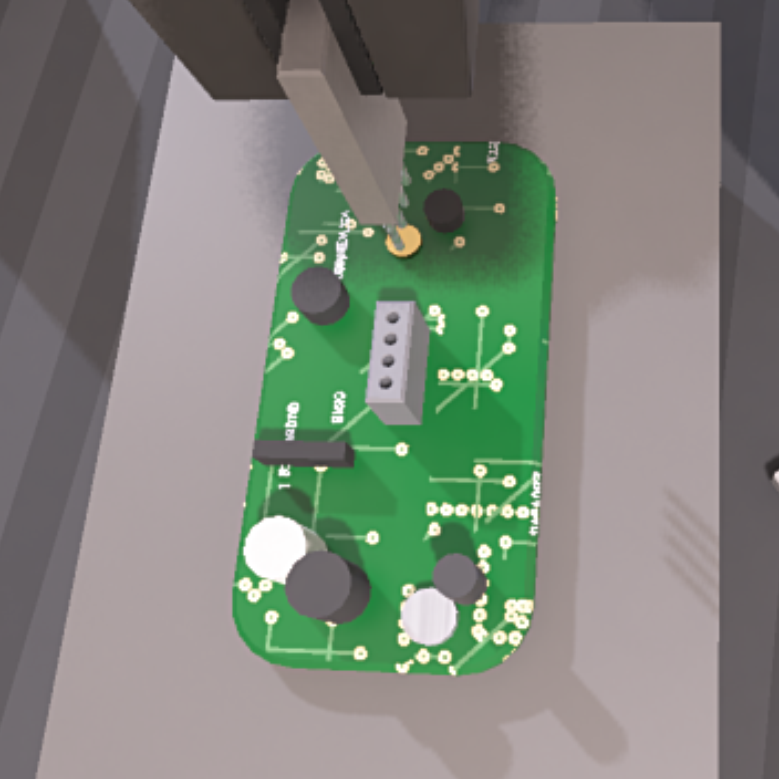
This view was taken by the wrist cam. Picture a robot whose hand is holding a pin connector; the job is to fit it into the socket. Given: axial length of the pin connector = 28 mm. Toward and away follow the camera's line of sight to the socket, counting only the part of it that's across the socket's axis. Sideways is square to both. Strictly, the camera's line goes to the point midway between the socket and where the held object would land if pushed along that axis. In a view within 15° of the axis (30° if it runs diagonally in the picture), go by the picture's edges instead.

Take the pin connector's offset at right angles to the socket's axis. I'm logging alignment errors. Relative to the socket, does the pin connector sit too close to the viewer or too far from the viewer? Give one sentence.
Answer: It sits too far from the viewer.
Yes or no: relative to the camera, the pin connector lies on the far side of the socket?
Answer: Yes
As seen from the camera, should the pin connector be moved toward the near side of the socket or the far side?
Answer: near
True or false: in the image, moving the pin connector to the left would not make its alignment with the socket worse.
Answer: True
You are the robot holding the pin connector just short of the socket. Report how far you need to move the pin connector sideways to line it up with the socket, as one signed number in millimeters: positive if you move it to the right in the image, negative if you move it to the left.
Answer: -8.3 mm
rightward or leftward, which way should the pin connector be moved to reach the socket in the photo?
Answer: leftward
